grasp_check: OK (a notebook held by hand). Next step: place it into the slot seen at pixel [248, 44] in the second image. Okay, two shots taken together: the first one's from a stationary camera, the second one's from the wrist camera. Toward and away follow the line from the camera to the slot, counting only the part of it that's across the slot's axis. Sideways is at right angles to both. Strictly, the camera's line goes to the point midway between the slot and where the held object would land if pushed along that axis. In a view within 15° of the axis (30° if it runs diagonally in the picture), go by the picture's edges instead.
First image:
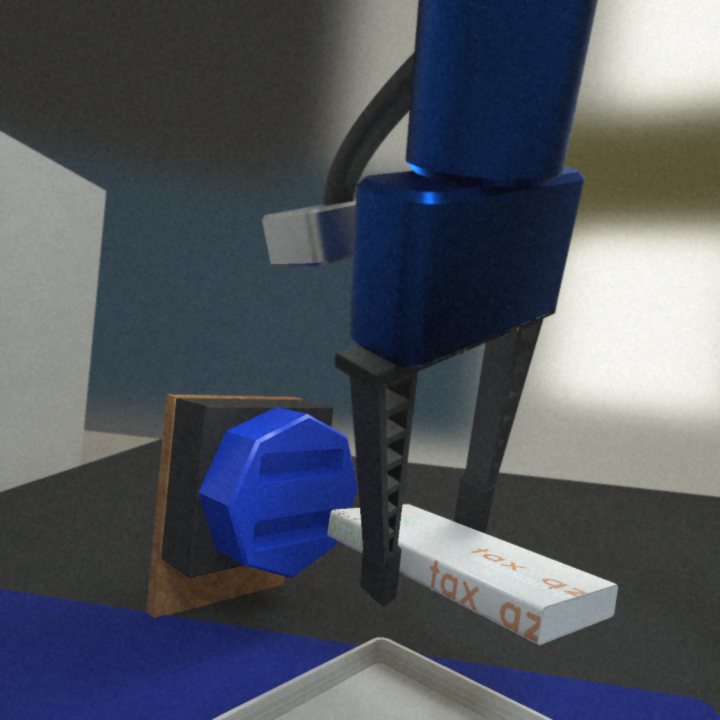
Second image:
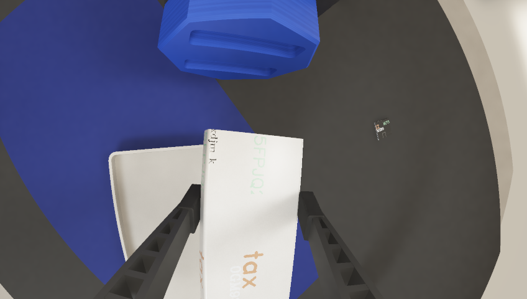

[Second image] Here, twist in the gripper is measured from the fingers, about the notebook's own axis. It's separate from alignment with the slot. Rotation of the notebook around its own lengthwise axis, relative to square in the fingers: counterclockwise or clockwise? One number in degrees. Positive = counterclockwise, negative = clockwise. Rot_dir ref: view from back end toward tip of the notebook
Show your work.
Across its tip, its midline runs from (206, 129) to (298, 139)
Square in the fingers, that would run from (206, 131) to (305, 138)
So it's rolled about 23° clockwise
Final answer: -23

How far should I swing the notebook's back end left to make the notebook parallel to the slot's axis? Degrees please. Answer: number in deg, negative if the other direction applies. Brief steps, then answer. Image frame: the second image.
Tip at (255, 134)
50 mm back along its center line: (250, 217)
If it were straight, that would be at (255, 217)
The difference has a component of 5.3 px left
At about 1.64 px/mm, that's 5.3 / 1.64 = 3.2 mm
Its back end leans asin(3.2 / 50) = 4° that way, so its tip points right
Final answer: -4

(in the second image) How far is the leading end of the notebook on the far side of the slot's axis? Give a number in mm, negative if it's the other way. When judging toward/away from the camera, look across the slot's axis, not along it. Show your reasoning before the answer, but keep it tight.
The second image: tip at (255, 134), slot at (248, 44)
The first image: tip at (371, 519), slot at (304, 465)
Let g be the gap along the axis, d the offset away from the second image's camera, and s the offset to the right in the second image
s ≈ 4.4 mm
In the second image it looks 53.0 mm out along the axis: 0.89 g + 0.45 d - 0.01 s = 53.0
In the first image it looks 16.7 mm across the axis (down is positive): 0.81 d - 0.59 s = 16.7
Solving: g = 47.6 mm, d = 23.8 mm
Final answer: 23.8

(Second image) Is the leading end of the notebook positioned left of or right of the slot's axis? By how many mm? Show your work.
Tip at (255, 134), slot at (248, 44)
Gap along the axis ≈ 47.3 mm
Pushed straight in, it lands at (256, 60)
Its miss has a component of 7.6 px right
Scale that way ≈ 1.7 px/mm
Offset = 7.6 / 1.7 = 4.5 mm
Final answer: right, 4.5 mm

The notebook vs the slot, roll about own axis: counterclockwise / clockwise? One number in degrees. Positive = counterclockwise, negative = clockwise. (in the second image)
-3

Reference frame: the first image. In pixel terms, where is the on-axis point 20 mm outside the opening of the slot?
(326, 472)

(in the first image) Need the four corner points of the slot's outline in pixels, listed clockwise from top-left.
(261, 453), (344, 448), (341, 475), (258, 484)

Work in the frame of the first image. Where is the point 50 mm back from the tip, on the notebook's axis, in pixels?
(439, 549)

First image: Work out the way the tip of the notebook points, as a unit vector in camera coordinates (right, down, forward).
[-0.65, -0.09, 0.75]

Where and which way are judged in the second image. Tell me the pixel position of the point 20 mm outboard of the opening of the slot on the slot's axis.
(248, 78)

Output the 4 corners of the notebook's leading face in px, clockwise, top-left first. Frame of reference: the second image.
(203, 130), (208, 128), (304, 139), (292, 139)

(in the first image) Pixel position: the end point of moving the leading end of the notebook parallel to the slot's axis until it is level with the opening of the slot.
(316, 498)
